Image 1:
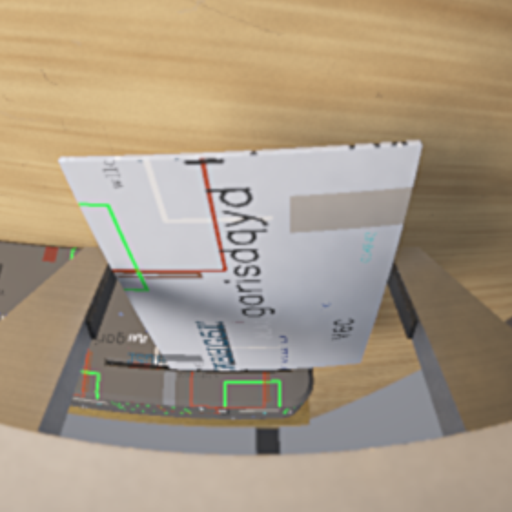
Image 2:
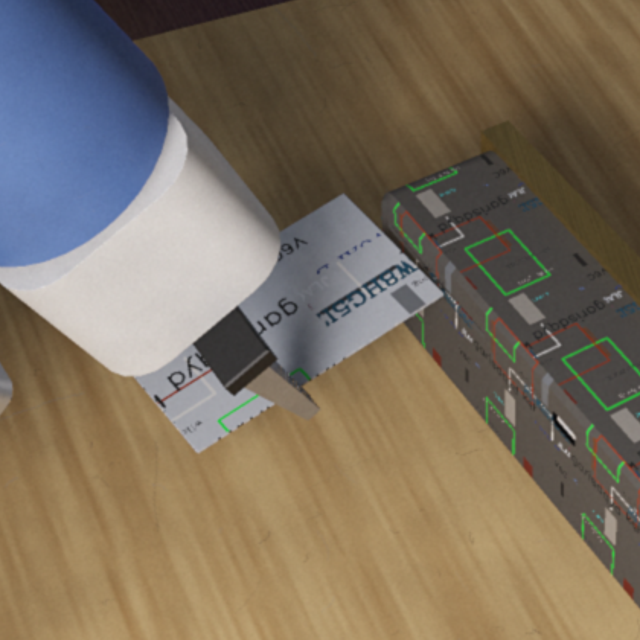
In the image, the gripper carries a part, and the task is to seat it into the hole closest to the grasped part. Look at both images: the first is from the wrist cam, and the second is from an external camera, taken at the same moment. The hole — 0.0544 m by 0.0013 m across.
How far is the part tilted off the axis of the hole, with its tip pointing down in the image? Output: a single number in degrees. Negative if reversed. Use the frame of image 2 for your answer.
-8.6

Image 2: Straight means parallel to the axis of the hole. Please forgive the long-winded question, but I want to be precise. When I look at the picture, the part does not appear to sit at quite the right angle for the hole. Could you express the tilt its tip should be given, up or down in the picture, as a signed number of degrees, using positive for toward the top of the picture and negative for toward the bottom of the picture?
-8.6°

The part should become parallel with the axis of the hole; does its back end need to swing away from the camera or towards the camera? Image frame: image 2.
Towards

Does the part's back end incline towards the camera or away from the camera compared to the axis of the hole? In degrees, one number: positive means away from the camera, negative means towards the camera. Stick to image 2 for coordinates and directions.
+3.6

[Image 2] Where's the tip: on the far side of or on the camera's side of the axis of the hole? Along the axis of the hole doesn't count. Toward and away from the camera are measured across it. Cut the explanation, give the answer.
Far side

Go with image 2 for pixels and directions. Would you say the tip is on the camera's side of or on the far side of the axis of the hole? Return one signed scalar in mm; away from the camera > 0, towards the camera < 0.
+12.5
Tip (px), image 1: (265, 368)
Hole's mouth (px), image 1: (197, 368)
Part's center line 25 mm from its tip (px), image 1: (259, 334)
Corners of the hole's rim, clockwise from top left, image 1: (110, 360), (287, 365), (287, 369), (109, 364)
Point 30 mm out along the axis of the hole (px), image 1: (183, 342)
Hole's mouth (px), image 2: (434, 278)
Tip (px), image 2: (393, 243)
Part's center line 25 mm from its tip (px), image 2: (324, 285)
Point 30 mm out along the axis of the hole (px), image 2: (347, 317)
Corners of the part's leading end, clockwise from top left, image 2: (346, 195), (441, 290), (441, 292), (346, 197)
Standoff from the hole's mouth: 3.2 mm
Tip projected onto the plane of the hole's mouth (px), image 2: (402, 239)
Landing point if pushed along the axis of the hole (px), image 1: (264, 370)
